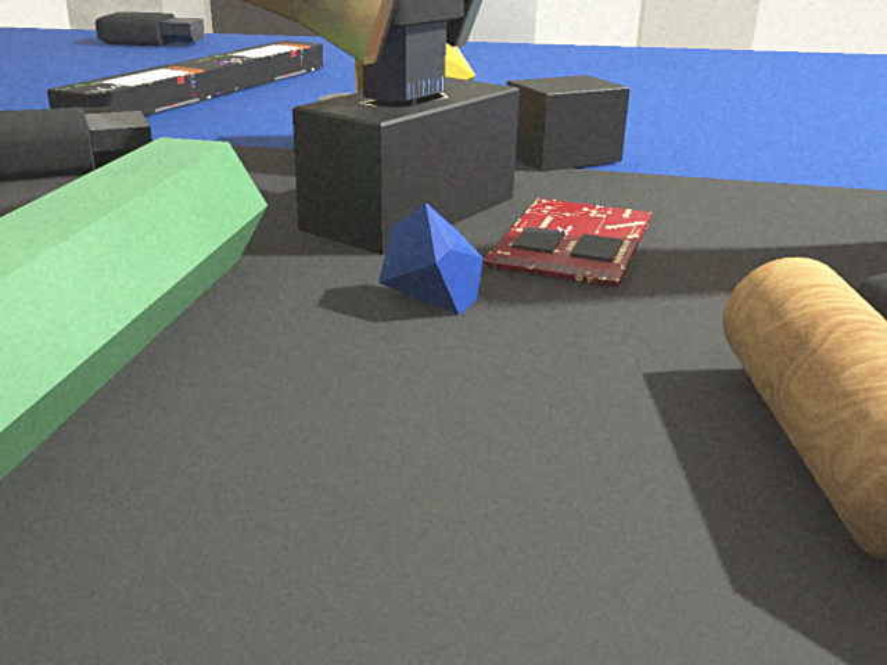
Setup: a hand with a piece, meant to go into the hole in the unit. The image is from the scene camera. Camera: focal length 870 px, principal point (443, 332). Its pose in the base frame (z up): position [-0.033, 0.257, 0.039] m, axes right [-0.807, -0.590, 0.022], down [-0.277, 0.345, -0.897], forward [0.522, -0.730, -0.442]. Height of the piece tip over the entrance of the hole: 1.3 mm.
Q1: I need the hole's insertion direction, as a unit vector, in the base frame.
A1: [0.00, 0.00, -1.00]
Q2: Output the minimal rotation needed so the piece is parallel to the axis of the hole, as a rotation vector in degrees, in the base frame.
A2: [0, 0, 0]
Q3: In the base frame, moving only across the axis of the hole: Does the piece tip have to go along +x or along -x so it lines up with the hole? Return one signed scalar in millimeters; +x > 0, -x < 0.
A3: 0.0
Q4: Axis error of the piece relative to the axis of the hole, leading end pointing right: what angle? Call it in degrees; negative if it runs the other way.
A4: 0
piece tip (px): (409, 93)
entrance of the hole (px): (409, 99)
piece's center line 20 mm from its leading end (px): (409, 8)
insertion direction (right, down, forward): [-0.02, 0.90, 0.44]
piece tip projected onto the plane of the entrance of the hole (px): (409, 99)
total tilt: 0 degrees
